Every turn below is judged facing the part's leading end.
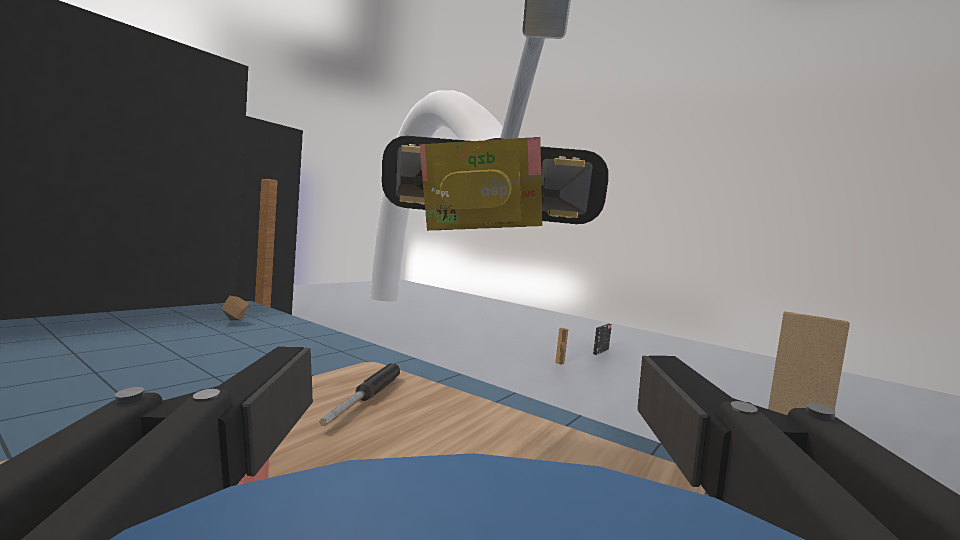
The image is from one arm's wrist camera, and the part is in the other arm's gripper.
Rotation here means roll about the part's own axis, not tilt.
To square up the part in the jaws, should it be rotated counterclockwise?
No
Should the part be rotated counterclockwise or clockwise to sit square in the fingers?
Clockwise
